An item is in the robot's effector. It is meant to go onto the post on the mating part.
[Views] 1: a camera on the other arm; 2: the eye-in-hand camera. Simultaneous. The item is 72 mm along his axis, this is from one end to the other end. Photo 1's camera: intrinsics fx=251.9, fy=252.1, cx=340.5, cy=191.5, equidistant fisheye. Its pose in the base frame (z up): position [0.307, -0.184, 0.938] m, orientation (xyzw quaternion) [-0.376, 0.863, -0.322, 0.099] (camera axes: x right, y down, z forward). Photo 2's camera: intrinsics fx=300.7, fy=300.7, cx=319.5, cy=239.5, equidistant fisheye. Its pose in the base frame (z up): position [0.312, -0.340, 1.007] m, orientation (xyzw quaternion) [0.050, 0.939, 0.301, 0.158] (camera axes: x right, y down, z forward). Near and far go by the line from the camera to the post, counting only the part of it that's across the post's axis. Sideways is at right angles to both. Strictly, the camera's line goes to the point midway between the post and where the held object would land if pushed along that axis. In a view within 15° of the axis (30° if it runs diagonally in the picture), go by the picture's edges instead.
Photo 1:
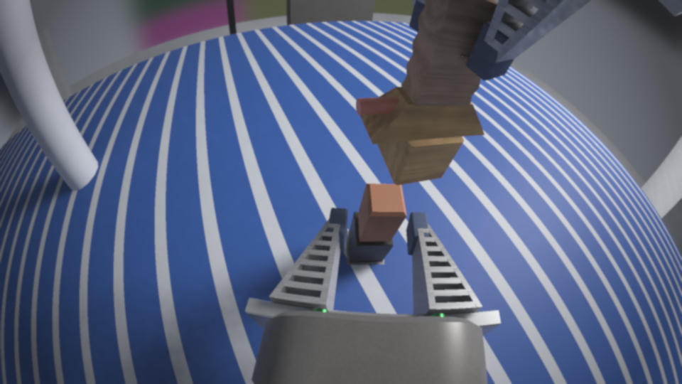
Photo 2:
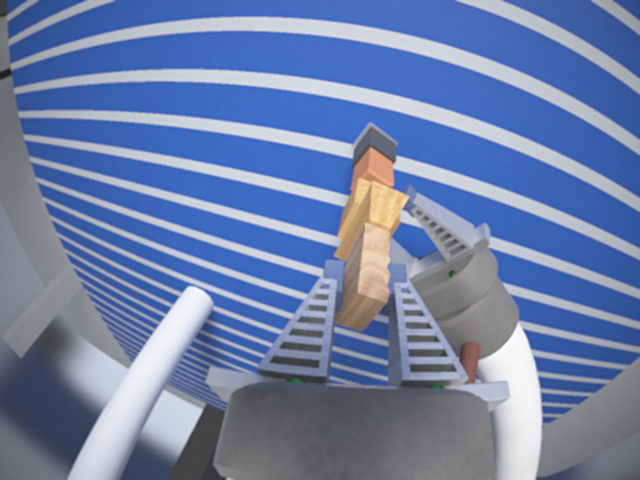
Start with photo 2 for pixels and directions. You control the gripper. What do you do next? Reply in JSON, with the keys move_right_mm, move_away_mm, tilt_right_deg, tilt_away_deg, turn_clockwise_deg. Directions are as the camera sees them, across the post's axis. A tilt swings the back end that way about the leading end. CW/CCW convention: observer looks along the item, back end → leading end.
{"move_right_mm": 0.2, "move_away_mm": 6.1, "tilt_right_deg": 0, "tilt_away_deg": 0, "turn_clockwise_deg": 13}
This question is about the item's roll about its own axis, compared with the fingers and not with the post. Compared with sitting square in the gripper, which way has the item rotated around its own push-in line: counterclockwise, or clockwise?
It has rotated clockwise, by 20 degrees.
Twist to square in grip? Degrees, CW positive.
-20°
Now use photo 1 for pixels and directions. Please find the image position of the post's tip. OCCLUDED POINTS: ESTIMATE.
(386, 197)
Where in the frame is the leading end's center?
(409, 160)
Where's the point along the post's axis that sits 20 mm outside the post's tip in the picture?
(396, 174)
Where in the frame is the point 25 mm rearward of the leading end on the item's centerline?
(427, 116)
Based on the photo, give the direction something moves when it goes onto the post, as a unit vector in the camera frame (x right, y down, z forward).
[-0.07, 0.54, 0.84]
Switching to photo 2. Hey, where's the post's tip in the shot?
(371, 188)
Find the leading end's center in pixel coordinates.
(370, 203)
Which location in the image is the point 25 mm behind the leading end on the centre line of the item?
(368, 231)
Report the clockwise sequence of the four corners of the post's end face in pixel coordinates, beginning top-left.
(369, 172), (390, 186), (374, 204), (353, 190)
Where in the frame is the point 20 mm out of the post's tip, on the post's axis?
(370, 206)
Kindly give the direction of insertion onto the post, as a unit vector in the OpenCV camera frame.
[0.18, -0.64, 0.75]
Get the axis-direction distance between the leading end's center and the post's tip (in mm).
25.8
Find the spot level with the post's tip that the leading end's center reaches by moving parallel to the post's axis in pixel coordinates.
(372, 180)
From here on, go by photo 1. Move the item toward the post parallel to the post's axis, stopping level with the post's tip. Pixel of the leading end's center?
(395, 192)
